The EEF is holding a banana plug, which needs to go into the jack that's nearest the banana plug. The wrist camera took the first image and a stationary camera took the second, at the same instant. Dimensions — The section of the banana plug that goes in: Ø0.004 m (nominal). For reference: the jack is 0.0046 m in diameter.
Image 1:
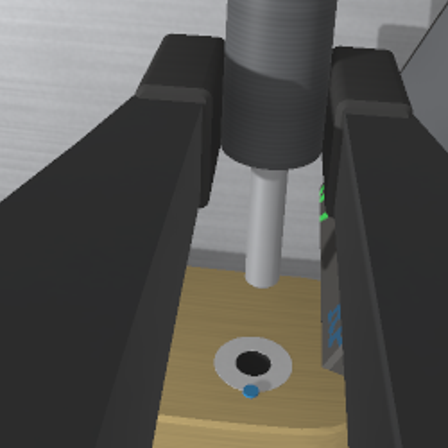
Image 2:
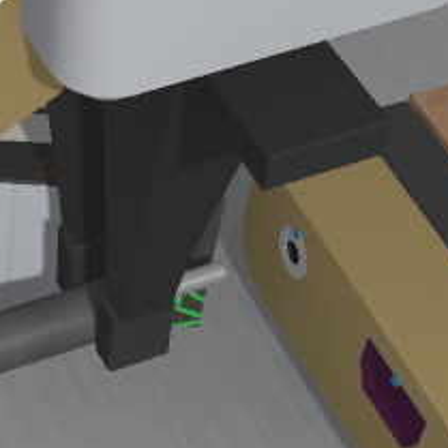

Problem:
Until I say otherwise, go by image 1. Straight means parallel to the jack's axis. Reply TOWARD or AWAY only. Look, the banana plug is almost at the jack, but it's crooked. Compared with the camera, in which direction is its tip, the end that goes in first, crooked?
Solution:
TOWARD
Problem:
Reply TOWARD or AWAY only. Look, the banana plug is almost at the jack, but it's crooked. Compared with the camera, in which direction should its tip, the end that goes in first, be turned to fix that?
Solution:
AWAY
